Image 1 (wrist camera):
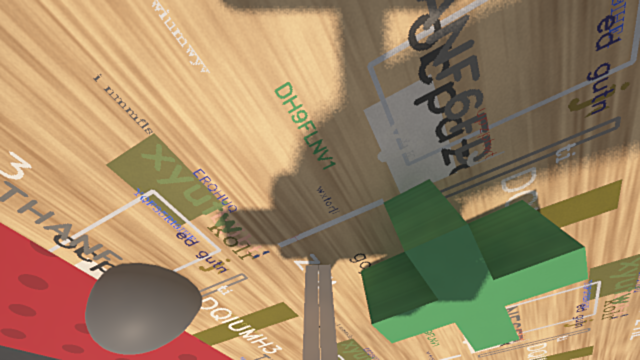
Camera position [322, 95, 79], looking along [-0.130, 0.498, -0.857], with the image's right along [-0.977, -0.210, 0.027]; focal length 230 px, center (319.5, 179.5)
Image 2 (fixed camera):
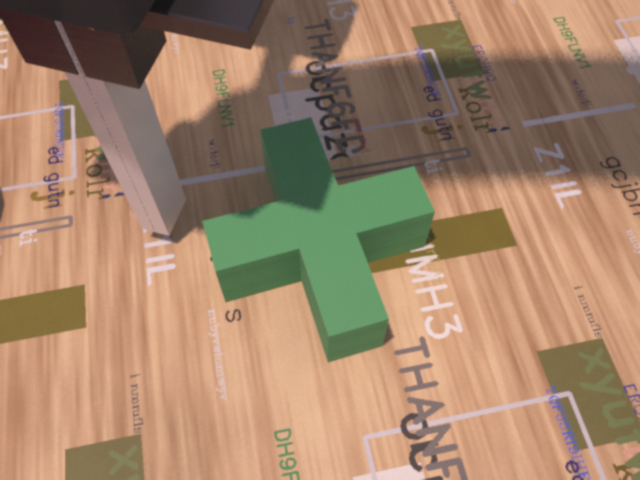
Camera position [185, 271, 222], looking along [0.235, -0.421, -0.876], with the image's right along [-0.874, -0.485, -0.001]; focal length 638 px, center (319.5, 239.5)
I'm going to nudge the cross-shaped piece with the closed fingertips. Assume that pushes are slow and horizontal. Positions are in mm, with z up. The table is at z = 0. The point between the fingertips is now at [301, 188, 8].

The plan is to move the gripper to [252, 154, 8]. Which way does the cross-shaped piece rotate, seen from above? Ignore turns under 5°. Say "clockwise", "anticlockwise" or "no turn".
clockwise

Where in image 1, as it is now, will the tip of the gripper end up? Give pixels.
[444, 237]

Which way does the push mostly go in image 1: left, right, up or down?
right

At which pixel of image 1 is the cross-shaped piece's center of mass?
[454, 274]

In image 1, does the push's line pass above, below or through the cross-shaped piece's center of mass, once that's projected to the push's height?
Above it

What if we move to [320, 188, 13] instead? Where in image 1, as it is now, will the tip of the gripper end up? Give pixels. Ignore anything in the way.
[275, 279]

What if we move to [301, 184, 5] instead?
[319, 265]
